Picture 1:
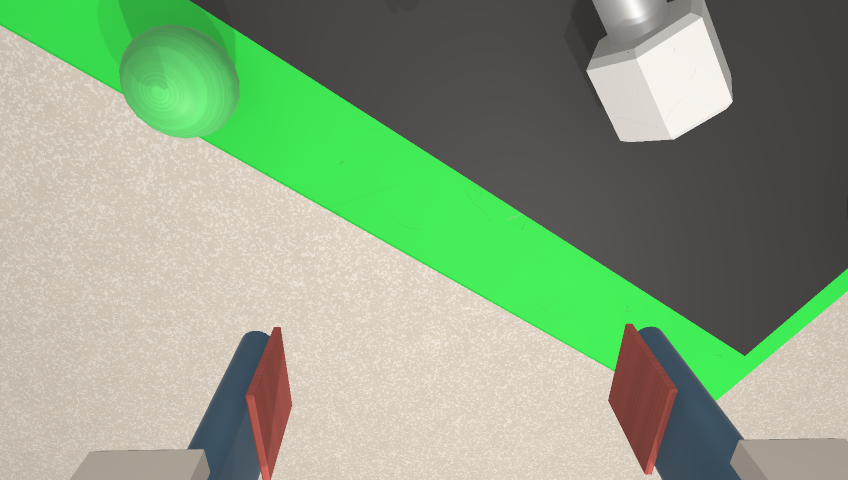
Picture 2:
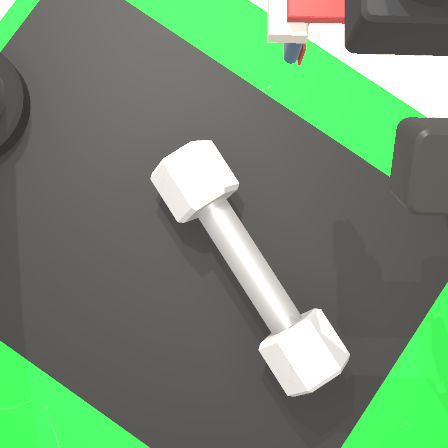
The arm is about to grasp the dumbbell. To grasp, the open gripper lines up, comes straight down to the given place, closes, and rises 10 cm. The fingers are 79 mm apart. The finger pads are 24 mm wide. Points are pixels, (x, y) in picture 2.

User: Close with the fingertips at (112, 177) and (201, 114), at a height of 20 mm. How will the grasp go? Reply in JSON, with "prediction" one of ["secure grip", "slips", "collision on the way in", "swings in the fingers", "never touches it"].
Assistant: {"prediction": "never touches it"}
